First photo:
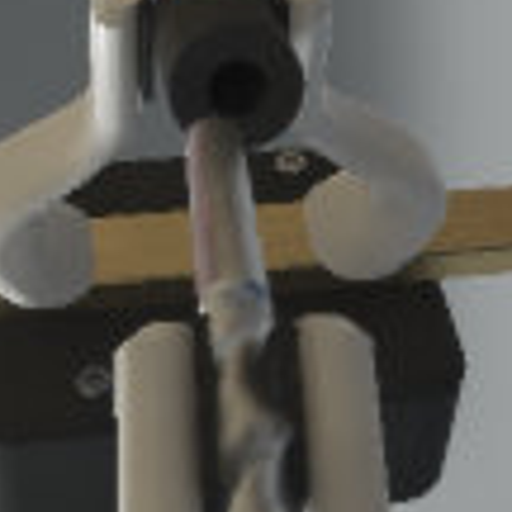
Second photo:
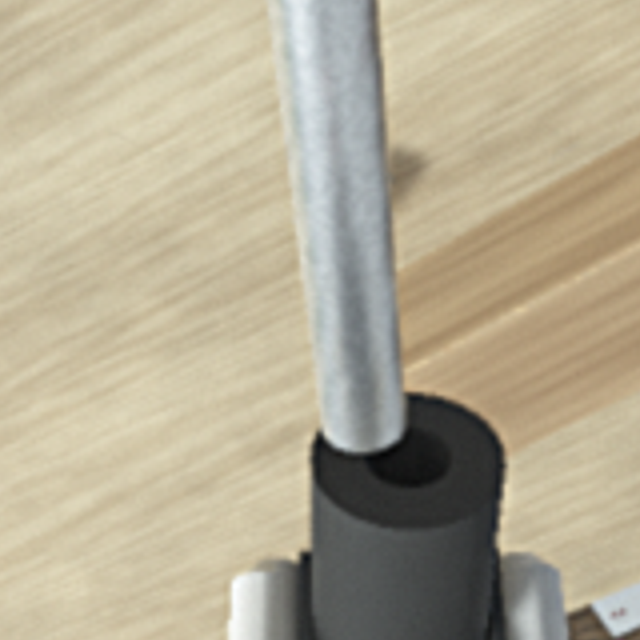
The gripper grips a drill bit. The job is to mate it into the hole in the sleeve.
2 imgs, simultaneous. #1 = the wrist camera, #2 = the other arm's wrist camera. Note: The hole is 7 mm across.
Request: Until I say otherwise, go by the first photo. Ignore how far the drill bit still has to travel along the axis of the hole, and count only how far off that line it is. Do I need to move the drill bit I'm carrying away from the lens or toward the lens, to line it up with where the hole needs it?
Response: I need to move it toward the lens.

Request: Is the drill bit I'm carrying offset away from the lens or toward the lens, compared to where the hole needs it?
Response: It's offset away from the lens.

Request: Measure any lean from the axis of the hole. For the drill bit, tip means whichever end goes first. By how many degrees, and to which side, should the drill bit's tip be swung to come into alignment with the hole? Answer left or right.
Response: 4.7 degrees, left

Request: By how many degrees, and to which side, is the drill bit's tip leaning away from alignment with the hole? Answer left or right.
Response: 4.7 degrees, right

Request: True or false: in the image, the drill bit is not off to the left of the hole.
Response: False
